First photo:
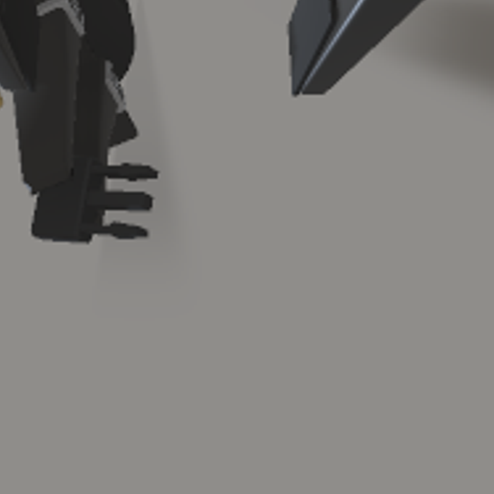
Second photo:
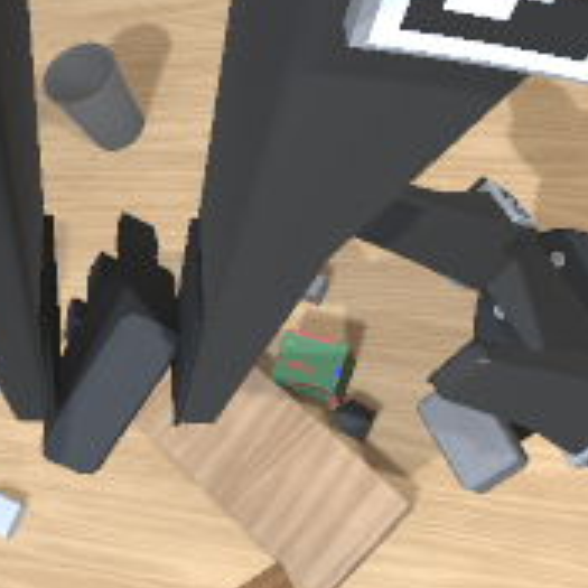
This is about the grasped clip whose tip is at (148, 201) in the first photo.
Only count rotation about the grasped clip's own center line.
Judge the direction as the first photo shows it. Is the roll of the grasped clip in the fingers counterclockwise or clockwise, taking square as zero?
Counterclockwise
